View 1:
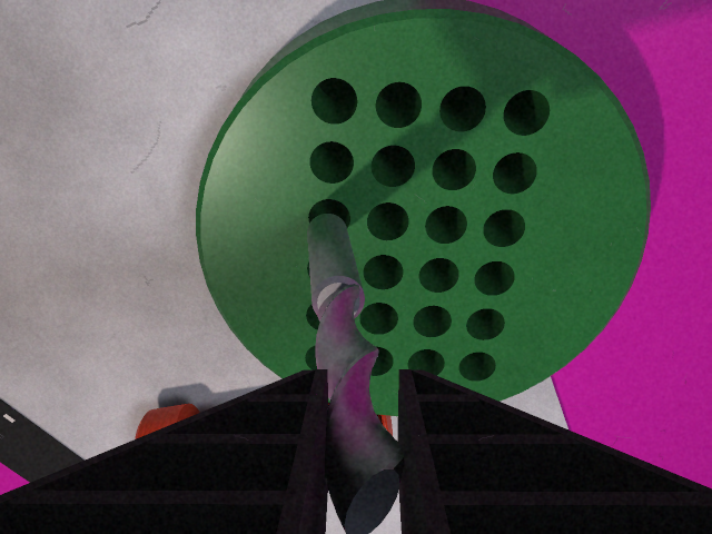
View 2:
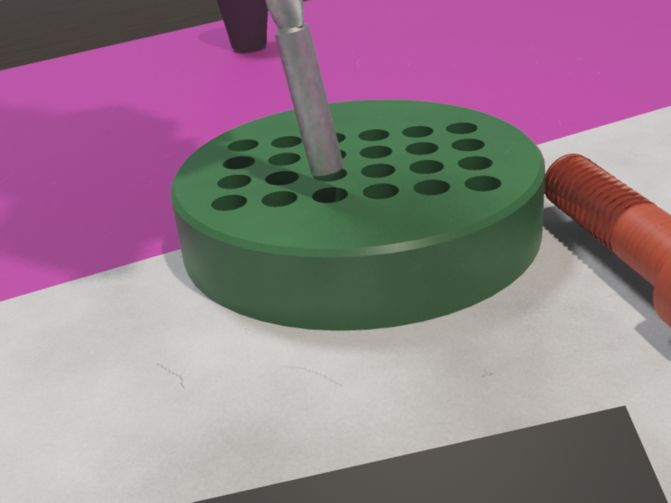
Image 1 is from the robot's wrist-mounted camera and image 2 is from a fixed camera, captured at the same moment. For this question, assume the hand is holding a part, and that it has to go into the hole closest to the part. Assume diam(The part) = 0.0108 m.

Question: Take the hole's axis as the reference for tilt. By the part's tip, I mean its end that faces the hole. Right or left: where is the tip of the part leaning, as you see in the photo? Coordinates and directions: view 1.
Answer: left
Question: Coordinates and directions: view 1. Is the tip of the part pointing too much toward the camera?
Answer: No
